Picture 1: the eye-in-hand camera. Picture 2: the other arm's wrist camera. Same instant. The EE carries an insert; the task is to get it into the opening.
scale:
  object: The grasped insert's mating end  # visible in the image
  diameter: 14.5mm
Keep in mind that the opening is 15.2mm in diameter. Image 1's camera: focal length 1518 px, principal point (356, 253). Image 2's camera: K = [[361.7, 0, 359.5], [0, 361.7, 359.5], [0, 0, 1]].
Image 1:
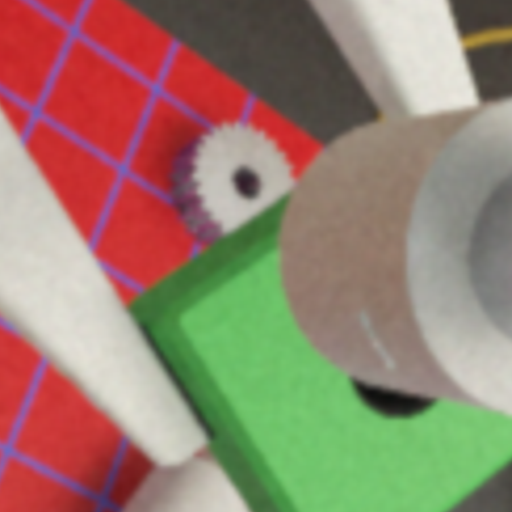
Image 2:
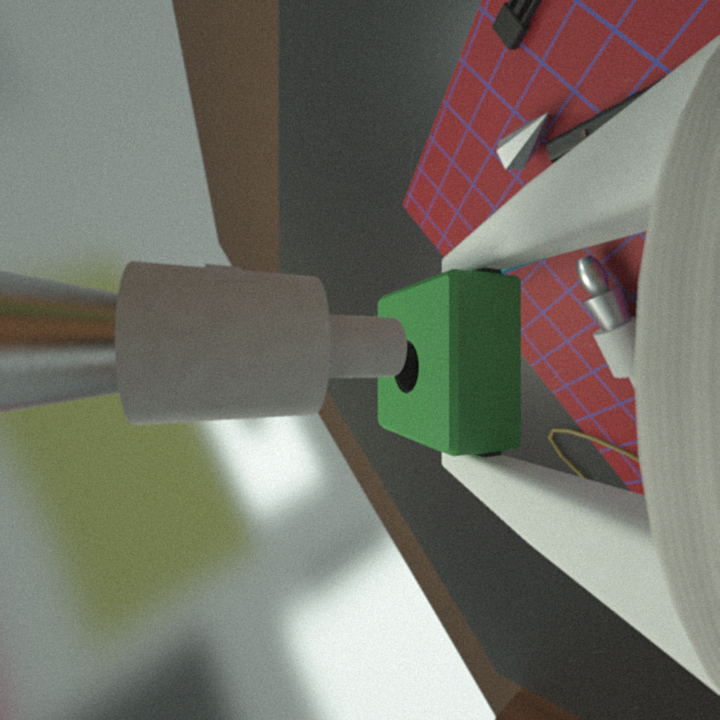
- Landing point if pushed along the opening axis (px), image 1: (295, 251)
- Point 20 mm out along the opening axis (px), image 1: (465, 370)
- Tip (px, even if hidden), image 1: (336, 252)
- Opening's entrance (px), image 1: (401, 359)

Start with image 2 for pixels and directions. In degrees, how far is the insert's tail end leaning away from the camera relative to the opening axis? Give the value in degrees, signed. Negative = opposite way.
0

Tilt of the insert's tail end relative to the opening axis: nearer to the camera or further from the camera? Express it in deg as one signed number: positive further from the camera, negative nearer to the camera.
0
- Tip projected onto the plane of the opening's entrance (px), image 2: (444, 348)
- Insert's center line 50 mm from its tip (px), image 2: (163, 344)
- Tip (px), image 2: (393, 347)
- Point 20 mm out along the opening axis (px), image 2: (345, 367)

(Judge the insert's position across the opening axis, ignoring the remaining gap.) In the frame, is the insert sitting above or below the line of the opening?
Above

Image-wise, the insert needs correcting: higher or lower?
Lower
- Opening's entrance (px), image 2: (405, 366)

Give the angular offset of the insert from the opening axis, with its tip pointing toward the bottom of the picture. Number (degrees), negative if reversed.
0

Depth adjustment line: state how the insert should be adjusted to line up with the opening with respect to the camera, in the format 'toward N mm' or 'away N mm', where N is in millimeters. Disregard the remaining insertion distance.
away 21.4 mm

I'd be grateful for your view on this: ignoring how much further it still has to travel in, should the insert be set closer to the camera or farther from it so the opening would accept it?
farther

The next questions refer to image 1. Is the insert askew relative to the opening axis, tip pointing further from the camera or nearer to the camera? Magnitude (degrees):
0 deg
